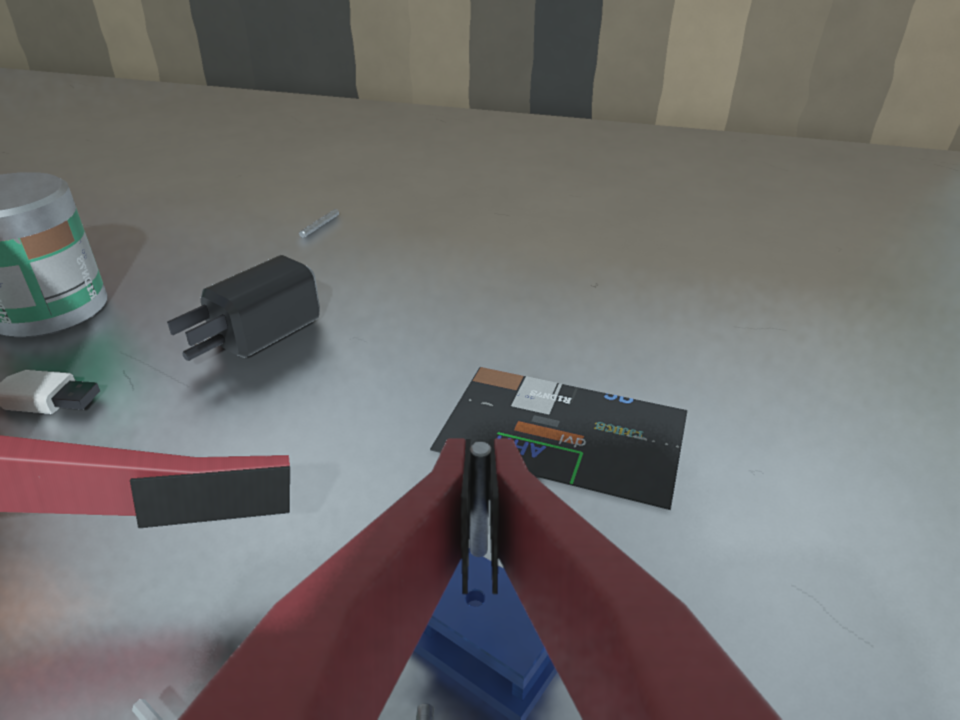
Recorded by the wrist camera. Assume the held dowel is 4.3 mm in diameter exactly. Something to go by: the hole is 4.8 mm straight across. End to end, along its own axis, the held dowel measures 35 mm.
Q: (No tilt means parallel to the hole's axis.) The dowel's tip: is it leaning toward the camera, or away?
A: away

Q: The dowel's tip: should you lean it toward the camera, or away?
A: toward

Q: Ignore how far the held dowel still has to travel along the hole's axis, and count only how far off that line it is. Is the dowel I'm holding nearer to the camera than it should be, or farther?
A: It's farther than it should be.

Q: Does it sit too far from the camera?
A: Yes.

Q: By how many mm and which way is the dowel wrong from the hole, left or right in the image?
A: 1.0 mm right
